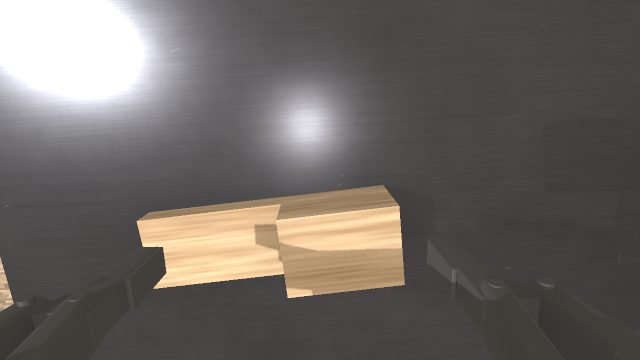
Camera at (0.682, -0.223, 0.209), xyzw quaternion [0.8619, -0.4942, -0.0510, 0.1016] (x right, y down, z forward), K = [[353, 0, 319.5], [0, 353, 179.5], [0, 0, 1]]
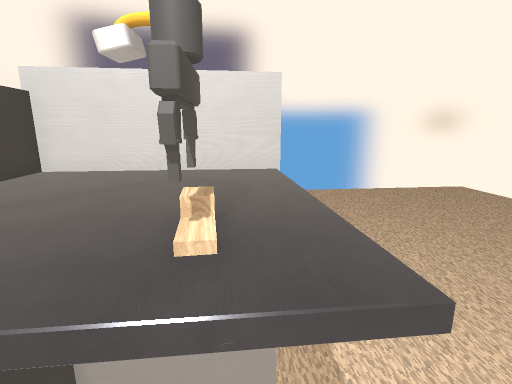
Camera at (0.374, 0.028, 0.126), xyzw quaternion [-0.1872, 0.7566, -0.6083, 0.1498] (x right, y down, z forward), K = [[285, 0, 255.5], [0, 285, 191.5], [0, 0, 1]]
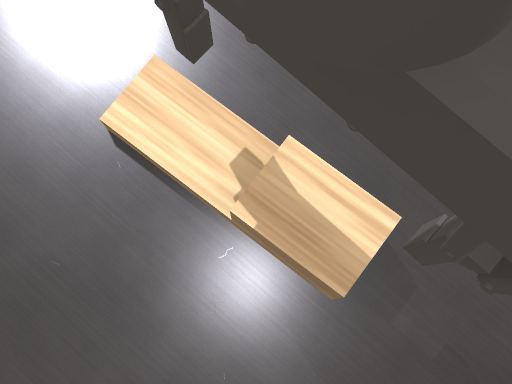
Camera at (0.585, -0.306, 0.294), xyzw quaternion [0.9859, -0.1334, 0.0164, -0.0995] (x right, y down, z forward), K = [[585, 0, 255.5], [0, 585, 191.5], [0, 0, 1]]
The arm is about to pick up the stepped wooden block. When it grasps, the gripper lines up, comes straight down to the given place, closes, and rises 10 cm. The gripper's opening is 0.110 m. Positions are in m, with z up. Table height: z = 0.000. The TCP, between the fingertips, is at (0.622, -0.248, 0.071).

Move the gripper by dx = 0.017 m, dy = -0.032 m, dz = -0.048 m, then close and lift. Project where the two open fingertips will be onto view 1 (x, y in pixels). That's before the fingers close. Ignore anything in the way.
(266, 223) and (464, 217)

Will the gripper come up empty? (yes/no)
no

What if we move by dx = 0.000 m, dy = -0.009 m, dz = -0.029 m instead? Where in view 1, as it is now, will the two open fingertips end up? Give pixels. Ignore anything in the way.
(204, 241) and (423, 235)
